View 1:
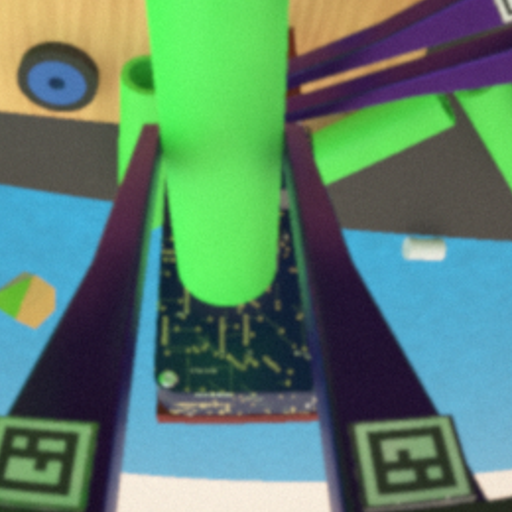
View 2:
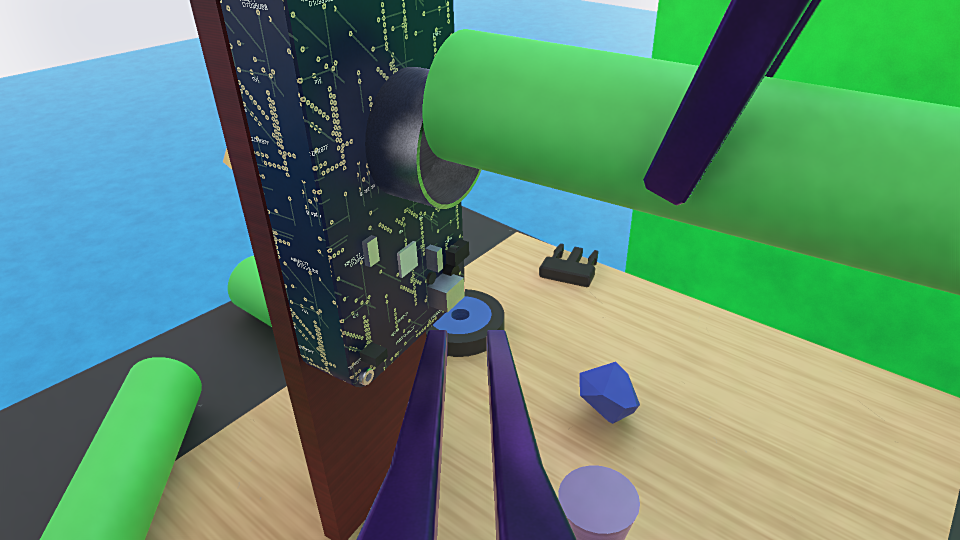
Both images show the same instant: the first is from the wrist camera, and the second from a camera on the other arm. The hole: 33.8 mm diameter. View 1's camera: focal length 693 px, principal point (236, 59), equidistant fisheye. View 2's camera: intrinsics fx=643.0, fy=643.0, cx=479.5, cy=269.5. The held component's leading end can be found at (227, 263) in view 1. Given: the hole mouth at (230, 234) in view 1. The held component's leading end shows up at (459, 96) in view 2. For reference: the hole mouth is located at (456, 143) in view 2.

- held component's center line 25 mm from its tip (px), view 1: (225, 221)
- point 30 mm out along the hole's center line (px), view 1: (230, 183)
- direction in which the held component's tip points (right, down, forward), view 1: [0.01, 0.77, 0.64]
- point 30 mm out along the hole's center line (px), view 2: (556, 166)
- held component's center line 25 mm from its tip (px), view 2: (545, 114)
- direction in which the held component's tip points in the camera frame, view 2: [-0.86, -0.29, 0.42]
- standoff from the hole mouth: 0.8 mm
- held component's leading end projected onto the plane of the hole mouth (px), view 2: (456, 96)
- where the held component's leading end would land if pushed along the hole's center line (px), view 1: (227, 265)

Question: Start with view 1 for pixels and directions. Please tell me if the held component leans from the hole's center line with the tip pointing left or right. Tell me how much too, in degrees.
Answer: 1.0 degrees right

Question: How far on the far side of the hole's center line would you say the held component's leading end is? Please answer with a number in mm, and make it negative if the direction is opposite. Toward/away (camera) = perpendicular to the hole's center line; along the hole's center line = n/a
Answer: -12.9

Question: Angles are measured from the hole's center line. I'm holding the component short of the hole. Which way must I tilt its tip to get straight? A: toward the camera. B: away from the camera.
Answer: B

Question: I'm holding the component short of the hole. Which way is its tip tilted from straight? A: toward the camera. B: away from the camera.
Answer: A
